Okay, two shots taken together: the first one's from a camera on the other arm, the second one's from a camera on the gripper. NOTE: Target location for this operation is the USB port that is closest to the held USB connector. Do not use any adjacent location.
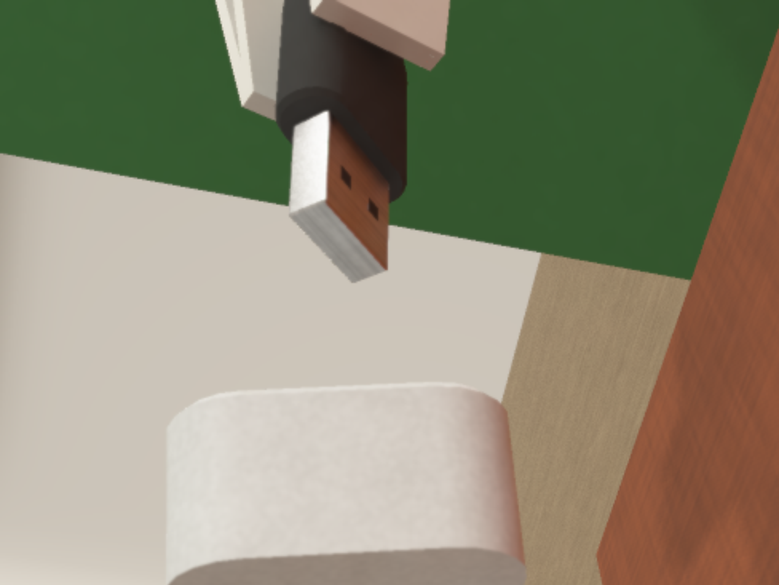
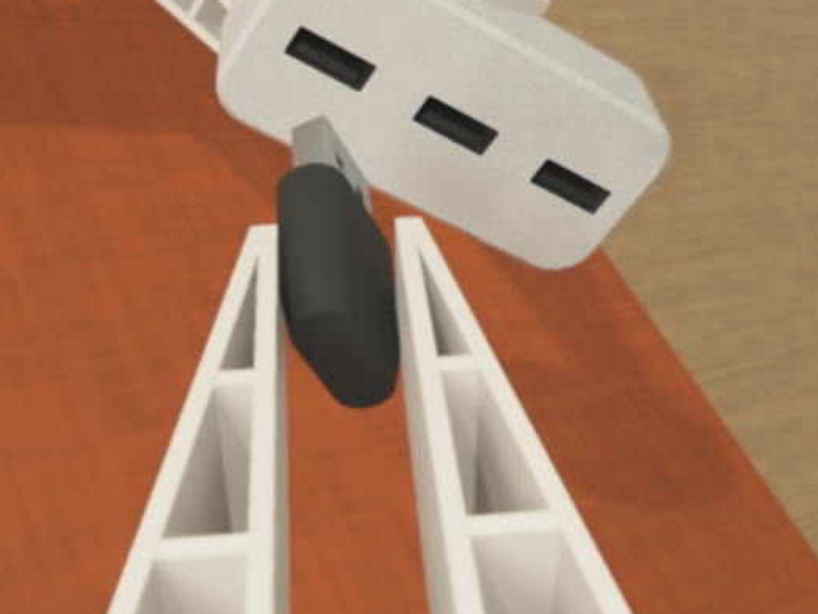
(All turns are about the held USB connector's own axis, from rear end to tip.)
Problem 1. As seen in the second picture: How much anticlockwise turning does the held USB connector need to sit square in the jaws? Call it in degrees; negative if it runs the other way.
-25
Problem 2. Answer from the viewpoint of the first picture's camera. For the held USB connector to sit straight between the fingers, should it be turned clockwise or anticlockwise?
Anticlockwise
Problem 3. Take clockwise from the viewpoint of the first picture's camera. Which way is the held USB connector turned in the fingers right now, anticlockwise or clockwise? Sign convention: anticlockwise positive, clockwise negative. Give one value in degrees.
-25
